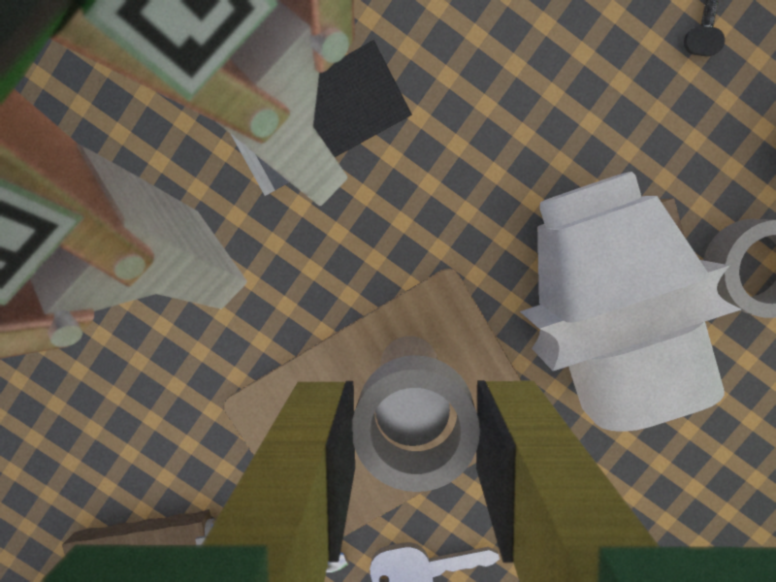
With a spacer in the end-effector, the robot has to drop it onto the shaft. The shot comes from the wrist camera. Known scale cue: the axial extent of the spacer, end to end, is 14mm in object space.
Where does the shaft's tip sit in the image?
[412, 410]
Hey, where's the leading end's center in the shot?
[415, 411]
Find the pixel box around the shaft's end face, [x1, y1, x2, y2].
[375, 375, 449, 445]
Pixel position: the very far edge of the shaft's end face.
[415, 446]
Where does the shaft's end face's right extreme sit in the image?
[449, 408]
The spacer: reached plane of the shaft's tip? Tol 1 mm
Yes
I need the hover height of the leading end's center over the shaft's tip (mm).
1
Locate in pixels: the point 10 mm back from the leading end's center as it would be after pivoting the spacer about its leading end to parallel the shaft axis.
[416, 425]
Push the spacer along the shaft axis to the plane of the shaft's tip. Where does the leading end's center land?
[415, 410]
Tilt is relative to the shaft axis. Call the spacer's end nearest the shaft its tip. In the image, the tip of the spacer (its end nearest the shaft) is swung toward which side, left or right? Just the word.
right
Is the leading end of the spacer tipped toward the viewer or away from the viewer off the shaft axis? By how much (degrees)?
0°
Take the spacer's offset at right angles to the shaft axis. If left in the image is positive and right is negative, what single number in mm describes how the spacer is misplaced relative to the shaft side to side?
-1 mm
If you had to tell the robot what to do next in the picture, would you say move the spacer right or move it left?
I'd say move it left.
